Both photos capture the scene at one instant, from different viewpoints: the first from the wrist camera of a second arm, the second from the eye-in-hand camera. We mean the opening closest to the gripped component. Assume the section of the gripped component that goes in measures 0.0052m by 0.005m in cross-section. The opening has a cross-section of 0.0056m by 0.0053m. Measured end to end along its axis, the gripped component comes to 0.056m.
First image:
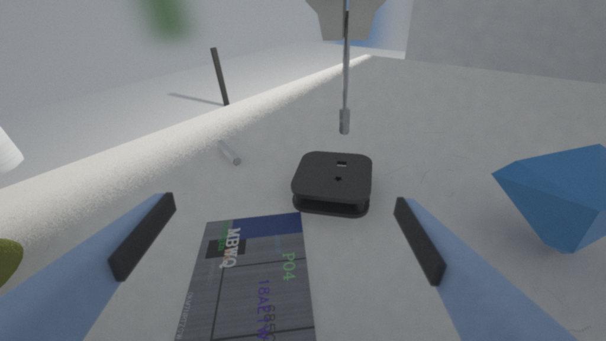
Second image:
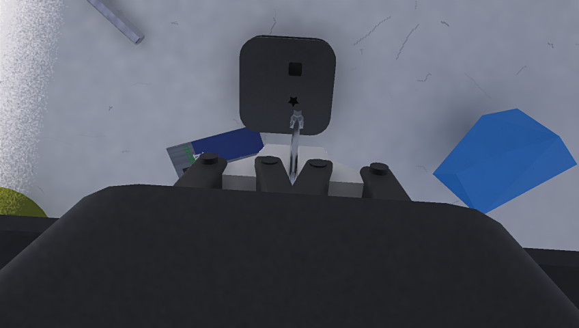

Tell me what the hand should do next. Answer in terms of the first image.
Swing the gripped component's back end 3 degrees away from the camera, pivoting on its tip. Move the gripped component 2.7 mm left and 1.4 mm toward the camera. Then slide it straight in.
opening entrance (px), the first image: (338, 178)
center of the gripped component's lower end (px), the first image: (344, 133)
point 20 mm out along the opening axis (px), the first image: (338, 149)
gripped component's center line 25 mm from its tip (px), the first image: (345, 87)
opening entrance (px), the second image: (293, 101)
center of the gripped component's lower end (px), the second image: (297, 114)
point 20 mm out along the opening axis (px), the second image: (292, 112)
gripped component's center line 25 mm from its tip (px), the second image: (295, 136)
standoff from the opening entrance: 28.9 mm
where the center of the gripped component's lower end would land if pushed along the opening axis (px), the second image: (298, 98)
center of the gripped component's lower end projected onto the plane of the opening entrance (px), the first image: (342, 177)
